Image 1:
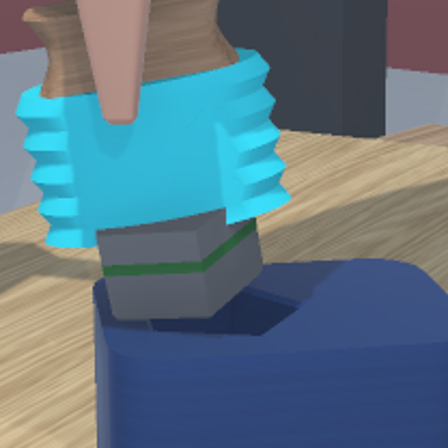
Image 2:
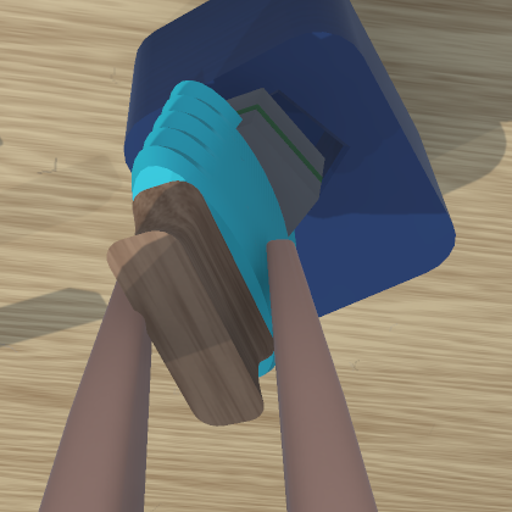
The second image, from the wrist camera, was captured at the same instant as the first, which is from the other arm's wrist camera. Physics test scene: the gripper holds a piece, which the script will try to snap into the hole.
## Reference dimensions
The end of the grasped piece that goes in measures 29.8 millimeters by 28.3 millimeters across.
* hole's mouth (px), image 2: (266, 163)

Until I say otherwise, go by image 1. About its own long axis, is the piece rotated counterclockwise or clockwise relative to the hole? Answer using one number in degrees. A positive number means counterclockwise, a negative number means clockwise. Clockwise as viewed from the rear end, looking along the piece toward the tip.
-6

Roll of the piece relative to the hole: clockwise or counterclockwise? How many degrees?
clockwise, 6°
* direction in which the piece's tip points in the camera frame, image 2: [0.18, -0.53, 0.83]

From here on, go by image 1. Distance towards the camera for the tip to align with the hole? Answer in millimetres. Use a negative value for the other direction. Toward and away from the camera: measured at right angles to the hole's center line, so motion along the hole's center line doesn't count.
-2

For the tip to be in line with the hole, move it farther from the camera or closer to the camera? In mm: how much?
farther, 2 mm
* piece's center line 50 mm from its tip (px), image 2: (196, 310)
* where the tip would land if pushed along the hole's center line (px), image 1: (182, 313)
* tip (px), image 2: (245, 155)

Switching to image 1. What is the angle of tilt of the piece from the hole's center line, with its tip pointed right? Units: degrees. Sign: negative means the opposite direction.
9
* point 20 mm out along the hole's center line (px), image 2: (273, 222)

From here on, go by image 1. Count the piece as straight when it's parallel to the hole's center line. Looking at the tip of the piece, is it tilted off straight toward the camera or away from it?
Away

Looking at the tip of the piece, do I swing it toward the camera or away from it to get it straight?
Toward
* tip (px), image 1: (181, 287)
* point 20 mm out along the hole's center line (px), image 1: (216, 205)
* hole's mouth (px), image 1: (217, 308)

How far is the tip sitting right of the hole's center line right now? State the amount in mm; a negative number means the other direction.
-7

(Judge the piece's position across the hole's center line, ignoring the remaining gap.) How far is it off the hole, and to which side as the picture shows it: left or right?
7 mm to the left
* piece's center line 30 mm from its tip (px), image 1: (152, 137)
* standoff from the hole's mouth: 5 mm
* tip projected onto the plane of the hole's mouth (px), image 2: (244, 141)

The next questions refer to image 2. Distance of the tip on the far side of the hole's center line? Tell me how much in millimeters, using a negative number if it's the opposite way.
-6

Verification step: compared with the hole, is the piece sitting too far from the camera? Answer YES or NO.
NO
